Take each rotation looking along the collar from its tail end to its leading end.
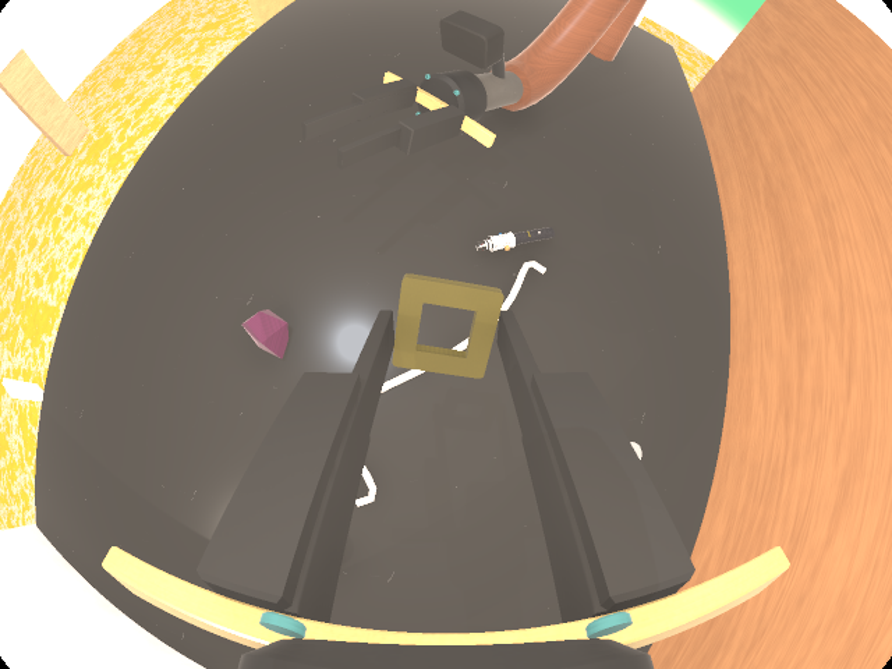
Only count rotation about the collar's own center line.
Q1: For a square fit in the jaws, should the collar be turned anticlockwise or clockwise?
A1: anticlockwise

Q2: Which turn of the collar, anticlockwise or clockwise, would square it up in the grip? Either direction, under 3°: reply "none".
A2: anticlockwise
